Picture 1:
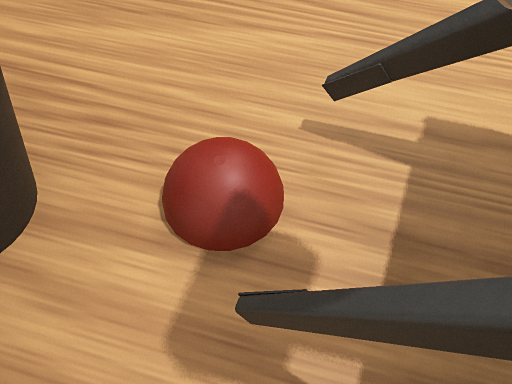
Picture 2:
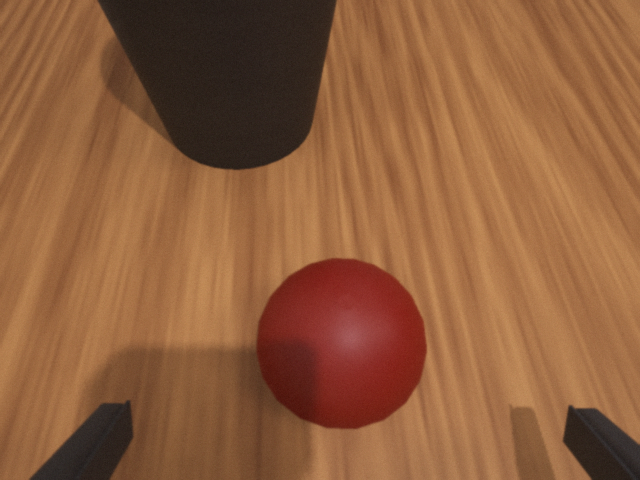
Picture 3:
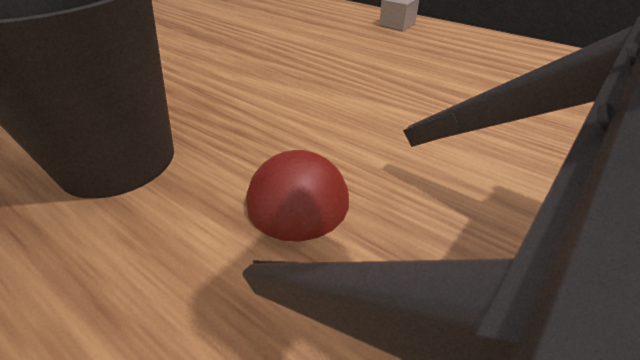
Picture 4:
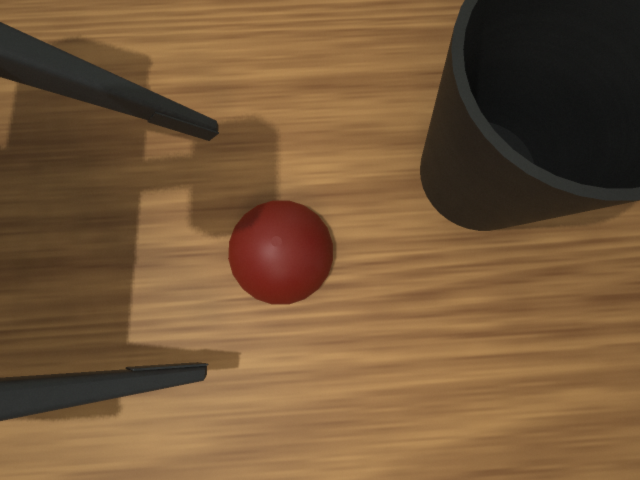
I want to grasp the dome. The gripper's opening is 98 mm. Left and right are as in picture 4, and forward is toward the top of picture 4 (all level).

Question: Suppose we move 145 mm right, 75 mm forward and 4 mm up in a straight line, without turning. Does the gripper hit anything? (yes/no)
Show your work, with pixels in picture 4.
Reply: Path of the gripper's tip: (208, 243) to (532, 82)
Height above the table: 23 mm to 27 mm
After 128 mm, a finger hits the cup at (485, 218).
Answer: yes
